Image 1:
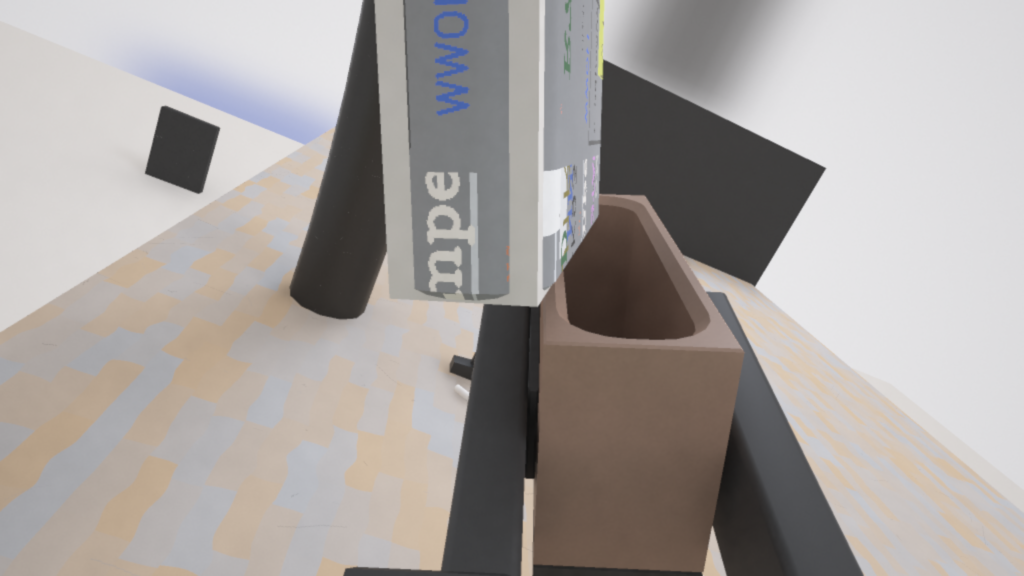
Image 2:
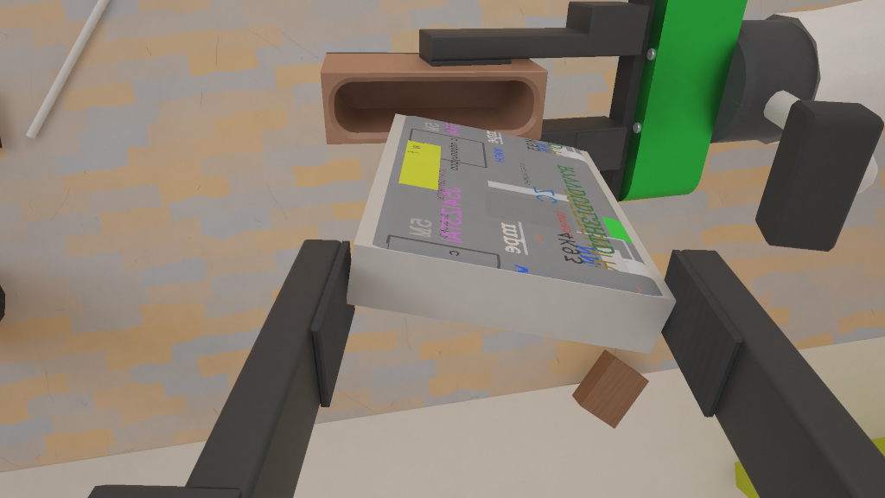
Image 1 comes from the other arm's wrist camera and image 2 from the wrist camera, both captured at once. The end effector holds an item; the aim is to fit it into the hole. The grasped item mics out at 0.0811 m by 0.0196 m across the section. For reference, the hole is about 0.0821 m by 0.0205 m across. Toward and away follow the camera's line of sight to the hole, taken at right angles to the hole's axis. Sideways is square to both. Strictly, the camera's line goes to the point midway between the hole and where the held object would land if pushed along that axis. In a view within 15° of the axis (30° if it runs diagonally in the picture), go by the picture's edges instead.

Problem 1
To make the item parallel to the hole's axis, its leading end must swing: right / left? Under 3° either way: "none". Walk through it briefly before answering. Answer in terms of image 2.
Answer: Leading end at (489, 153)
50 mm back along its center line: (497, 206)
If it were straight, that would be at (520, 201)
The difference has a component of 22.1 px left
At about 3.01 px/mm, that's 22.1 / 3.01 = 7.3 mm
Its tail end leans asin(7.3 / 50) = 8° that way, so its leading end points right
Final answer: Left
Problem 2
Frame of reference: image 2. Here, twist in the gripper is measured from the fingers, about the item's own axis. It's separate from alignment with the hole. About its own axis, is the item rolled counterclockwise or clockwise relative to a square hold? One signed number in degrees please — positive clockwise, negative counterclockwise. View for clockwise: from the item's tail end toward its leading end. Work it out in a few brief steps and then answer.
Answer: Across its leading end, its midline runs from (393, 134) to (581, 171)
Square in the fingers, that would run from (392, 150) to (585, 155)
So it's rolled about 10° clockwise
Final answer: 10
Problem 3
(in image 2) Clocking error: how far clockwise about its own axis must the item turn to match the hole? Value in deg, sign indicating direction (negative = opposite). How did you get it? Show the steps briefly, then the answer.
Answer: Across its leading end, its midline runs from (393, 134) to (581, 171)
Matched to the hole, that would run from (392, 150) to (585, 155)
So it's rolled about 10° clockwise
Final answer: -10
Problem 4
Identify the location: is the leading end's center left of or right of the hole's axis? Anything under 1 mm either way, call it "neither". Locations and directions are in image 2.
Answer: Right
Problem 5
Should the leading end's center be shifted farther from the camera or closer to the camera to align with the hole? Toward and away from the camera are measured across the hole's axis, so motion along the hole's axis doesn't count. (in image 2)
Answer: Closer
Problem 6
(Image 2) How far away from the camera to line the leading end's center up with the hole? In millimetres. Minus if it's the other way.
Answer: -25.9
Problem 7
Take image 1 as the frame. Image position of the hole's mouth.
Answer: (610, 245)
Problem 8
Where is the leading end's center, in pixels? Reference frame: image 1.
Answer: (526, 244)
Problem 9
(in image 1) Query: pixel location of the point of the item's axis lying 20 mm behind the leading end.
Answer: (527, 127)
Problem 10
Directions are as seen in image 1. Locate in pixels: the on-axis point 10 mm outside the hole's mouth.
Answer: (614, 198)
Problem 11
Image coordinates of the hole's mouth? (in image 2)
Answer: (437, 108)
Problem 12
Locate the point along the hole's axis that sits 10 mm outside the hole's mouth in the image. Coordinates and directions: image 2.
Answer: (440, 114)
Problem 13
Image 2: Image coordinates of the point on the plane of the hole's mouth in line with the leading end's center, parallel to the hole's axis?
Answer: (485, 148)
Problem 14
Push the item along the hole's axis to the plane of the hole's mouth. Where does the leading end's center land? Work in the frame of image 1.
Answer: (525, 279)
